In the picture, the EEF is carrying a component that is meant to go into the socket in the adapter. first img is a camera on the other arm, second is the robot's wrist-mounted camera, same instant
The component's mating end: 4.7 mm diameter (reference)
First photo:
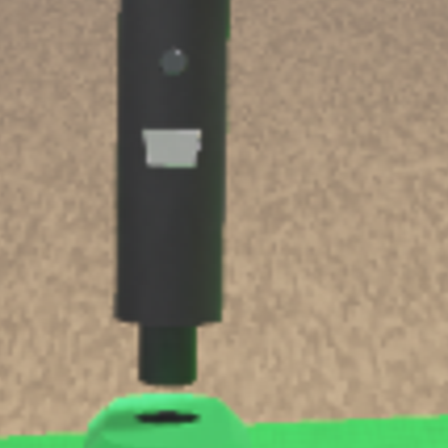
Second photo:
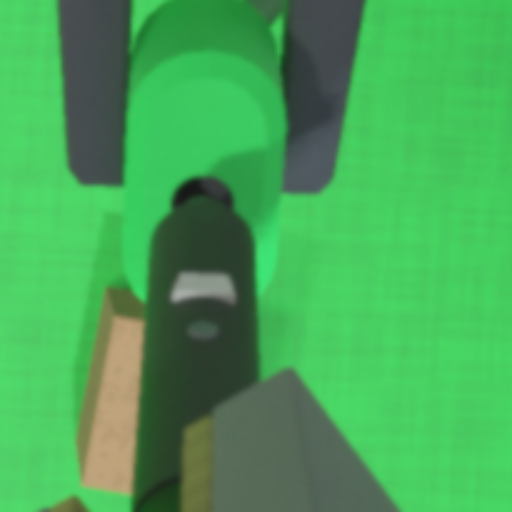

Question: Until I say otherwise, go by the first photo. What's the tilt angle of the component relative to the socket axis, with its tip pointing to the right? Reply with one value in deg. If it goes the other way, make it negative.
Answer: -1

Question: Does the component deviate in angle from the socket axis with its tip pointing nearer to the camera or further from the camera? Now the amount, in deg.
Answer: 0°

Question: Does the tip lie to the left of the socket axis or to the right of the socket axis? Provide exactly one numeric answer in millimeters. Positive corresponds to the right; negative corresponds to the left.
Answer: 0
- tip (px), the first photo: (167, 381)
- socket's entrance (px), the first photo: (167, 417)
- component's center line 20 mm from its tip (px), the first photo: (171, 134)
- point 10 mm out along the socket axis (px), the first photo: (167, 295)
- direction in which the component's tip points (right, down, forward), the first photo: [-0.02, 0.96, 0.27]
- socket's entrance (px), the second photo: (202, 204)
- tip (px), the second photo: (203, 220)
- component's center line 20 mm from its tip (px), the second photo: (201, 343)
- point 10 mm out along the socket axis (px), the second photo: (203, 260)
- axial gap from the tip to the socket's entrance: 3 mm
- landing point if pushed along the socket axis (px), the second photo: (203, 204)
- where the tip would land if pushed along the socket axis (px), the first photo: (167, 417)
